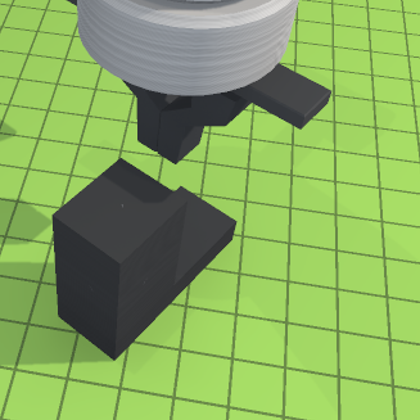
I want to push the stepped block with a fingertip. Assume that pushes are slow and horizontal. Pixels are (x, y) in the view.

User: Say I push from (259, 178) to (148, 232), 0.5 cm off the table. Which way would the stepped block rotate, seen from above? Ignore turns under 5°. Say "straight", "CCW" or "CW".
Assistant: CCW
